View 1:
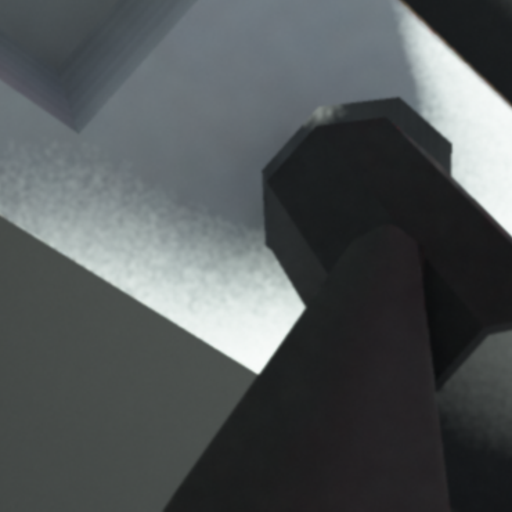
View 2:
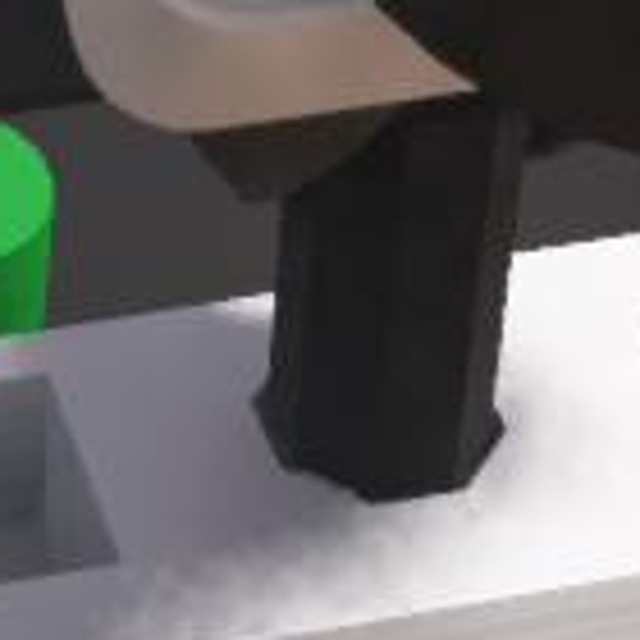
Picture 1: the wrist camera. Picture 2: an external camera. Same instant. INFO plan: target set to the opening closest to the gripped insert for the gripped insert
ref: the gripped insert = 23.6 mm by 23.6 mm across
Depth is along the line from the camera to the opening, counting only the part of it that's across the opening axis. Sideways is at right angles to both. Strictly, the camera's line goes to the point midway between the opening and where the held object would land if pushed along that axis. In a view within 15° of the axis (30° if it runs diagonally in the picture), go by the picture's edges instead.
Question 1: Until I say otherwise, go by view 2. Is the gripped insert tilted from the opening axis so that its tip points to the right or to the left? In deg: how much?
0 degrees

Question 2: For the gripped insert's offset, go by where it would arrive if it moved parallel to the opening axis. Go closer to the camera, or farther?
Farther.

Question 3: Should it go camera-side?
No.

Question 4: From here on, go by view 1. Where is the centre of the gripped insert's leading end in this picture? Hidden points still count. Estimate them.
(351, 199)

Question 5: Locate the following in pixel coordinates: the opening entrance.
(360, 194)

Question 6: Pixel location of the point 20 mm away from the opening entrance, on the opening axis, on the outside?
(412, 259)

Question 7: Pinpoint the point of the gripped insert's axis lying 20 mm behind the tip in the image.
(402, 265)

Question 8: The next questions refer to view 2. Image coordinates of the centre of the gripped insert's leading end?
(377, 423)

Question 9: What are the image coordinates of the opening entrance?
(378, 415)

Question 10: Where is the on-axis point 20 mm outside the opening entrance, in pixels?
(391, 284)

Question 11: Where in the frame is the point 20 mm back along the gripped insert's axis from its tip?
(390, 291)

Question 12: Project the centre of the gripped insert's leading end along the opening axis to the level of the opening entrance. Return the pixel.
(377, 424)

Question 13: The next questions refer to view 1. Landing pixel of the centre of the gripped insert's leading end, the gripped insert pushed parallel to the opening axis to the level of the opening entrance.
(350, 199)
